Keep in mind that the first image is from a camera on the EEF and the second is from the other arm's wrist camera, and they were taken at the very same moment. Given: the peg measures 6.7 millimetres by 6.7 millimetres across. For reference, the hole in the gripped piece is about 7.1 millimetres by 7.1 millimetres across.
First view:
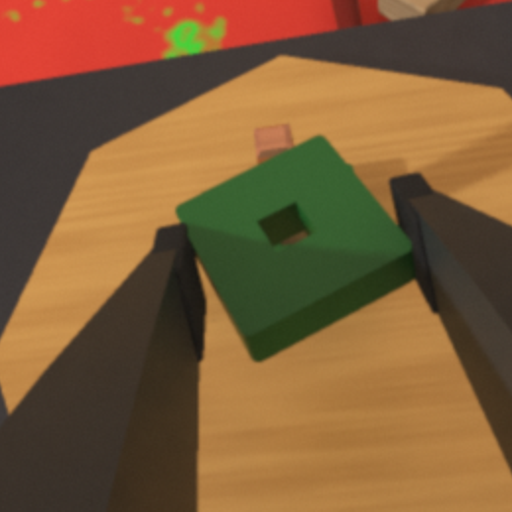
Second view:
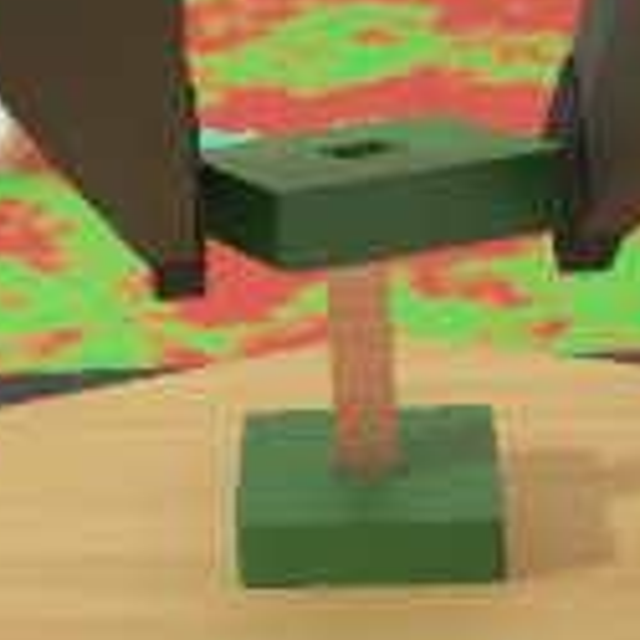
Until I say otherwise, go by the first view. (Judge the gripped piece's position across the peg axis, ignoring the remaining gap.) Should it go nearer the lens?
No

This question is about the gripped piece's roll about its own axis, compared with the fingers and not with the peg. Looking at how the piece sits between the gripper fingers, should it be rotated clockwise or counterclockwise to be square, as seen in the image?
Clockwise

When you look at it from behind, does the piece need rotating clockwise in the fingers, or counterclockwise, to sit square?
clockwise

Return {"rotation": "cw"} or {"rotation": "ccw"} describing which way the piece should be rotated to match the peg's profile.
{"rotation": "cw"}

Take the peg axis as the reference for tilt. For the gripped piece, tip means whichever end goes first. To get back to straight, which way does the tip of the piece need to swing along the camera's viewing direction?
Away from the camera

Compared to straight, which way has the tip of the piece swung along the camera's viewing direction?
Toward the camera
